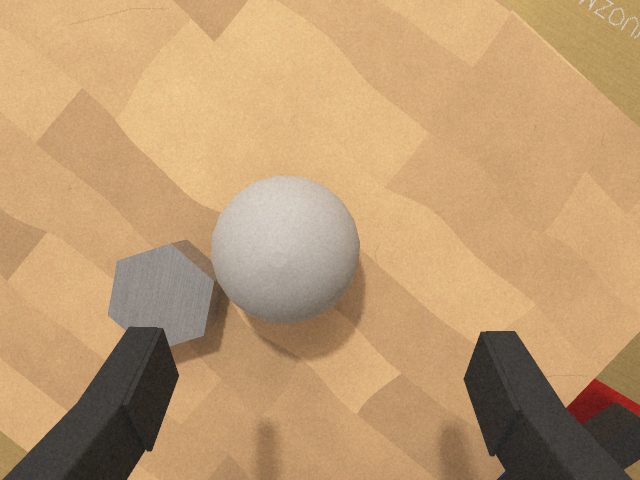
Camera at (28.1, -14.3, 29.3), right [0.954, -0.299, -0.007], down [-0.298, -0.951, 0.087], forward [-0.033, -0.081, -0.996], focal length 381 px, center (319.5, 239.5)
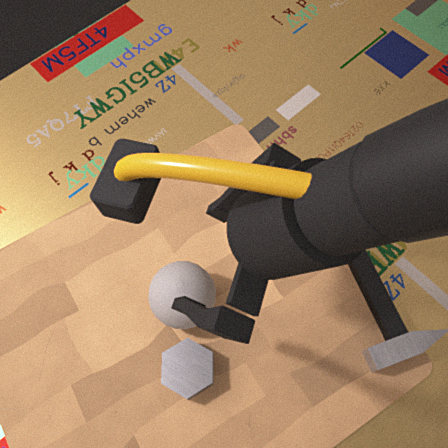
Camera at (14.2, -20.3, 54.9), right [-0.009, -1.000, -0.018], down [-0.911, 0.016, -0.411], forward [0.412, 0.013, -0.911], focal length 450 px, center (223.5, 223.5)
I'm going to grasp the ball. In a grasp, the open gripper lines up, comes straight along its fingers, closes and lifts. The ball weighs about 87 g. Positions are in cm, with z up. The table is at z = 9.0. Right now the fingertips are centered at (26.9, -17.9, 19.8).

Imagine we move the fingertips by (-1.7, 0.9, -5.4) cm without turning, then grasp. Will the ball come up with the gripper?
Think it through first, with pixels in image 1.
Open fingertips: (177, 292) and (370, 294)
Their height above the table: 5.3 cm
Way in: clear.
The fingers overlap it by 0.7 cm from their tips.
They meet a corner or a slope.
That's too steep for friction to hold.
Answer: No

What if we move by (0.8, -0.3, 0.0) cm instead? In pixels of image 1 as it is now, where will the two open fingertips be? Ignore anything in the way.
(204, 353) and (503, 357)

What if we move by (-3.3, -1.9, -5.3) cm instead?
(161, 369) and (352, 372)
